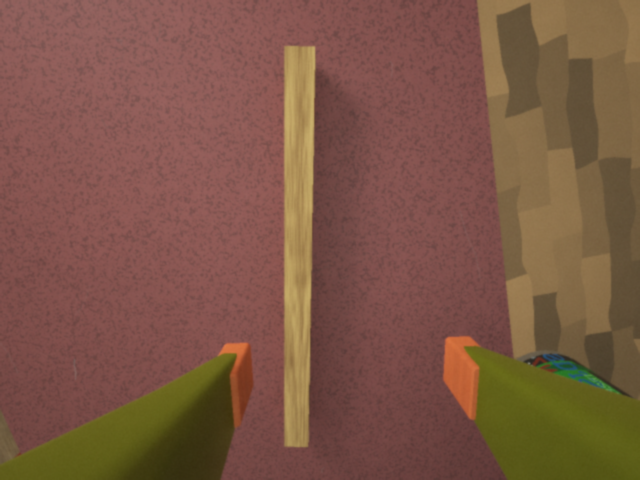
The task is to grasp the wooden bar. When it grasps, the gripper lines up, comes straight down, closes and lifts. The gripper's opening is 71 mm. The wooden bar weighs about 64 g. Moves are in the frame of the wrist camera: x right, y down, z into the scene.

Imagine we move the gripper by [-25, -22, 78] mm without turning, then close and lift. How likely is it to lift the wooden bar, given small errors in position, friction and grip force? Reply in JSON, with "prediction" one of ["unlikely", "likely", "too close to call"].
{"prediction": "too close to call"}

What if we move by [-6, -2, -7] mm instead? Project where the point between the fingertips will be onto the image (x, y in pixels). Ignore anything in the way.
[333, 366]

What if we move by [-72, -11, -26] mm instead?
[100, 361]

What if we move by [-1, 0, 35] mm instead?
[338, 330]

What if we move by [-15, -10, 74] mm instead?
[312, 295]

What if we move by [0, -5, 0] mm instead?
[348, 349]

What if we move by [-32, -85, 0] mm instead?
[262, 133]

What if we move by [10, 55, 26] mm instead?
[364, 457]
